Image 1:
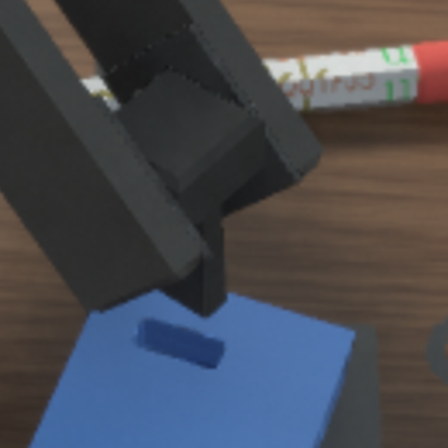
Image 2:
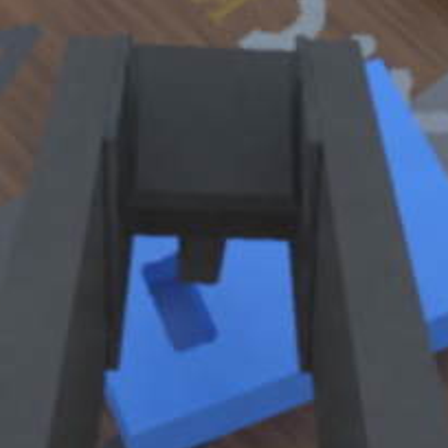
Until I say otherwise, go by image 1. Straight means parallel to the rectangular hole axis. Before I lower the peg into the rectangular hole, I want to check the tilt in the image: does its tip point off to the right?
Yes
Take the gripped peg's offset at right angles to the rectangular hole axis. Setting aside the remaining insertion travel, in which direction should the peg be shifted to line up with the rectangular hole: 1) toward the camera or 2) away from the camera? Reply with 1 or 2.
2
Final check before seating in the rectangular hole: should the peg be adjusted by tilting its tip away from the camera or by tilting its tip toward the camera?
It should be adjusted by tilting its tip 2° away from the camera.
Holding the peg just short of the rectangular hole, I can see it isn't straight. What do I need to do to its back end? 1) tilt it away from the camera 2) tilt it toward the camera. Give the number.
2
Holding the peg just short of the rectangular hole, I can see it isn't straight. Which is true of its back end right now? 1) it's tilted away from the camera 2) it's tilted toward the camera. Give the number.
1
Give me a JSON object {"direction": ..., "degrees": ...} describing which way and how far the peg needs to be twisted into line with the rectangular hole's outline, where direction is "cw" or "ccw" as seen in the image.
{"direction": "ccw", "degrees": 23}
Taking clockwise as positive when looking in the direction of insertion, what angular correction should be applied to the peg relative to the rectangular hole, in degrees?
-23°
